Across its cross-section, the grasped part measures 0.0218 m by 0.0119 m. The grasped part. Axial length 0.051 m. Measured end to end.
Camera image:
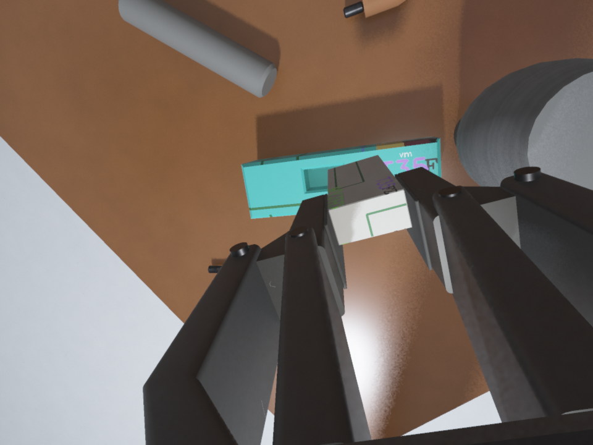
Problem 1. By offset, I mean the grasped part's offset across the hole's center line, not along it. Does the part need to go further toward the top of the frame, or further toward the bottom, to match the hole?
Further toward the bottom

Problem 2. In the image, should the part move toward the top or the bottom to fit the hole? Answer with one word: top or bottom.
bottom

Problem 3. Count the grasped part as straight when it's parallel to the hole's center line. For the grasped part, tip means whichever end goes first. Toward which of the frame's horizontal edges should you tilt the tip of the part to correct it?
Toward the bottom edge

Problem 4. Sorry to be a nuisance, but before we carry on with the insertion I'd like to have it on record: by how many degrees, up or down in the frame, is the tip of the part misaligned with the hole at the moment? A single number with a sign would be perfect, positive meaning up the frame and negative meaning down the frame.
+6°

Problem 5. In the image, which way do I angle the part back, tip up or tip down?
Tip down

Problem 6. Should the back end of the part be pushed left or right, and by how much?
Left, 8°

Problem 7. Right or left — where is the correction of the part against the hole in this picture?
Left

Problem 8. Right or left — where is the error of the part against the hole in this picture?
Right

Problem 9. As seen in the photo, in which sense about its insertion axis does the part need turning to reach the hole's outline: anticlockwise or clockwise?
clockwise

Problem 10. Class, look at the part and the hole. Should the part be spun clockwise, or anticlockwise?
clockwise

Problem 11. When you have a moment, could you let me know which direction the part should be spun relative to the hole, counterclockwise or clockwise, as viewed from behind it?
Clockwise
